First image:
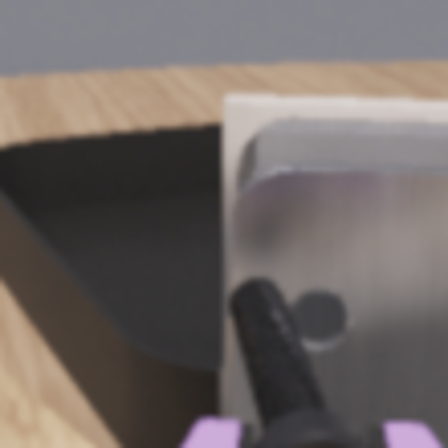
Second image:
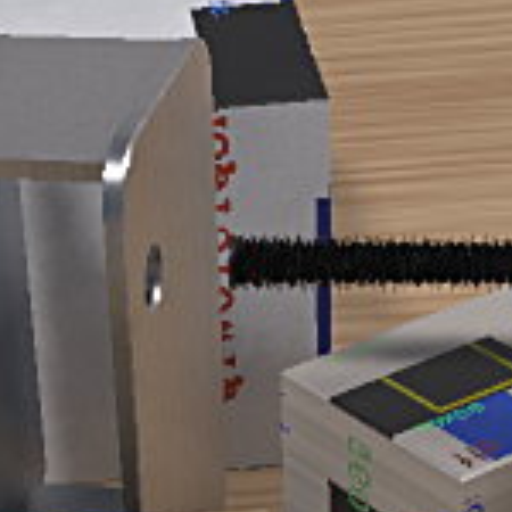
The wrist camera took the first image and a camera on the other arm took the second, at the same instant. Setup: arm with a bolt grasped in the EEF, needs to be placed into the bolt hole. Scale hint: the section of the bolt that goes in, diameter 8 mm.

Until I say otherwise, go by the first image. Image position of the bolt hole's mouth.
(319, 318)
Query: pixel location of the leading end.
(256, 301)
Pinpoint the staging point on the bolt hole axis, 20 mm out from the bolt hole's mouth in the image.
(323, 370)
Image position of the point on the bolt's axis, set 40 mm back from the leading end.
(298, 430)
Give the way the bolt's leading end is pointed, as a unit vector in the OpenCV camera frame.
[-0.12, -0.46, 0.88]
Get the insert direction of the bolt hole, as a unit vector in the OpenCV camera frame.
[0.02, -0.45, 0.89]
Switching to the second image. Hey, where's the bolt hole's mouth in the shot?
(153, 277)
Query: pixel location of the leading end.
(230, 262)
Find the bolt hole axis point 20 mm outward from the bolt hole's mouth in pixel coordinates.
(288, 284)
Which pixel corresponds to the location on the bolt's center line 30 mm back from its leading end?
(448, 263)
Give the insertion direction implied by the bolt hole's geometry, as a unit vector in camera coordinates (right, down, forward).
[-0.96, -0.11, 0.25]
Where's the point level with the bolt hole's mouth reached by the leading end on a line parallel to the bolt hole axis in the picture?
(133, 256)
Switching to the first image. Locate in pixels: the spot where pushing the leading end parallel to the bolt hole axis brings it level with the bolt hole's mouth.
(257, 270)
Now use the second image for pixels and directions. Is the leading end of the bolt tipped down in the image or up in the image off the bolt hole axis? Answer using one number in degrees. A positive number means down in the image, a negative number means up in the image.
3
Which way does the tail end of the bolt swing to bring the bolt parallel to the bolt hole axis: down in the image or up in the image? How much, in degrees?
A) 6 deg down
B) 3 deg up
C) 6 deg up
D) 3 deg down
D
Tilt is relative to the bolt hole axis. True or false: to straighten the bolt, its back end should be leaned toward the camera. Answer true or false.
true
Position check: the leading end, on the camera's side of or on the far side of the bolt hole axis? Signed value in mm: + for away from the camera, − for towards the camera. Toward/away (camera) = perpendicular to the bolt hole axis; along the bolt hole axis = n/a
-11.8
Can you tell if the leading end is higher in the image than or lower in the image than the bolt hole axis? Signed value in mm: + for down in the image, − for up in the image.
-2.7
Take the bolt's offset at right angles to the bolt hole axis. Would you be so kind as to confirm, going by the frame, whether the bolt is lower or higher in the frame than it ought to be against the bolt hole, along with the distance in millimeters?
Higher, 2.7 mm
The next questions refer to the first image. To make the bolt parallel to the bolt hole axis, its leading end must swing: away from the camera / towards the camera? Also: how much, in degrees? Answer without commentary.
away, 1 deg
